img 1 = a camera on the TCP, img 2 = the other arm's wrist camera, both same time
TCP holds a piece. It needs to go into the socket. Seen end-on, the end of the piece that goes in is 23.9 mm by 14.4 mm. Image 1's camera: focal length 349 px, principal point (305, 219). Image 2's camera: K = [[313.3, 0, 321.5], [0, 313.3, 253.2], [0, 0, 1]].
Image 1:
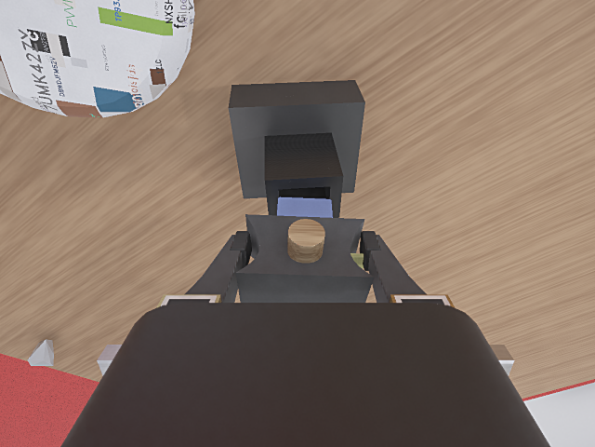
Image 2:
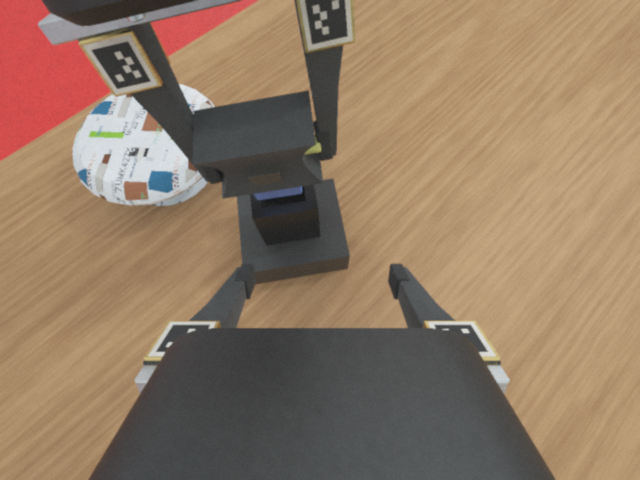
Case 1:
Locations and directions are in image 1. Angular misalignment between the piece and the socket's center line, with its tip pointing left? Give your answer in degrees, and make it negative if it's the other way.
-5

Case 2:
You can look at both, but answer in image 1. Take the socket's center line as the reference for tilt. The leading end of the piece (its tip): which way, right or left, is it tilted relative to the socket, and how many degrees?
Right, 5°

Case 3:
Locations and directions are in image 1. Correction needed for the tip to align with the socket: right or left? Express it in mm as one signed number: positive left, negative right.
-0.7

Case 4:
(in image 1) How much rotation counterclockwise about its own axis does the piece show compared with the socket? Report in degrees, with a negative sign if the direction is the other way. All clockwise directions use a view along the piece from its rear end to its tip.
-3
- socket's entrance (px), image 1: (304, 200)
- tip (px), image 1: (304, 208)
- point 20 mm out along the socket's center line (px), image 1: (308, 230)
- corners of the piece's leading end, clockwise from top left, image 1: (279, 197), (329, 199), (326, 219), (279, 218)
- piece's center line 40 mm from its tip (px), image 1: (303, 281)
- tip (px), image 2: (279, 185)
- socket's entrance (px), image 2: (282, 192)
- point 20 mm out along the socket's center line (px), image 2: (276, 171)
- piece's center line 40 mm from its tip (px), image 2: (256, 136)
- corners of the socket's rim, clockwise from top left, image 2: (259, 184), (302, 178), (306, 201), (261, 208)
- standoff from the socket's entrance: 6.7 mm
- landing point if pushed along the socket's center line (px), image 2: (281, 192)
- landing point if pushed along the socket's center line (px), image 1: (302, 199)

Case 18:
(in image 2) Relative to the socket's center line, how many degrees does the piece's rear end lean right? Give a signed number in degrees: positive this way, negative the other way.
-5

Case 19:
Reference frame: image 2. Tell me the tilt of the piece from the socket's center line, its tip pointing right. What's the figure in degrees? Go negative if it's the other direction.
5
